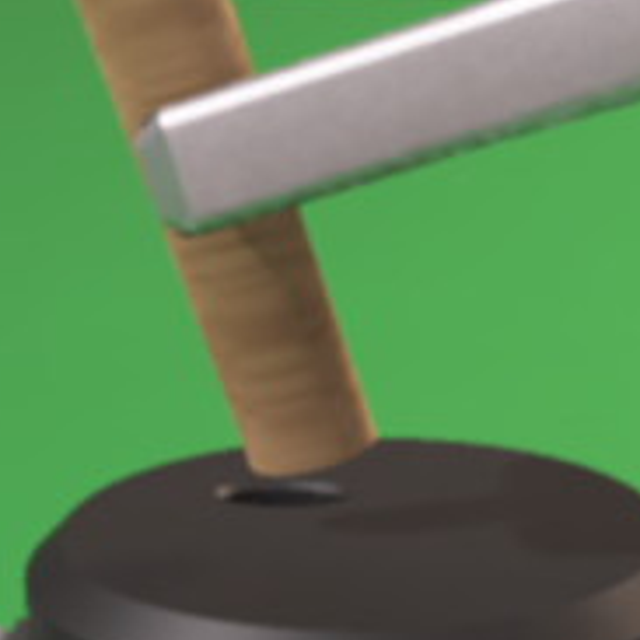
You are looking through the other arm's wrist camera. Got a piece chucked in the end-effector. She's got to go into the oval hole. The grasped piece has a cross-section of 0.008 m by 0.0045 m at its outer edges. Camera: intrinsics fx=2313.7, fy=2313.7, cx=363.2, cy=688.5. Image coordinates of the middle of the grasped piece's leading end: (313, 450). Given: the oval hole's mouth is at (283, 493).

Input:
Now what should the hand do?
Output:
Tilt the piece's back end 16° right and 14° away from the camera, pivoting on its tip. Shift the piece 2 mm left and 8 mm away from the camera. Then guide it straight in.
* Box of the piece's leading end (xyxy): [252, 426, 375, 474]
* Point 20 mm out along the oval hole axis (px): (275, 185)
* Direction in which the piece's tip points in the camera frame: [0.28, 0.77, 0.57]
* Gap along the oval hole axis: 5 mm
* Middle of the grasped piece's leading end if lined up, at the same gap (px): (281, 413)
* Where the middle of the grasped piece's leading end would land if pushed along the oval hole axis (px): (315, 535)
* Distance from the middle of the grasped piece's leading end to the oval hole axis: 9 mm
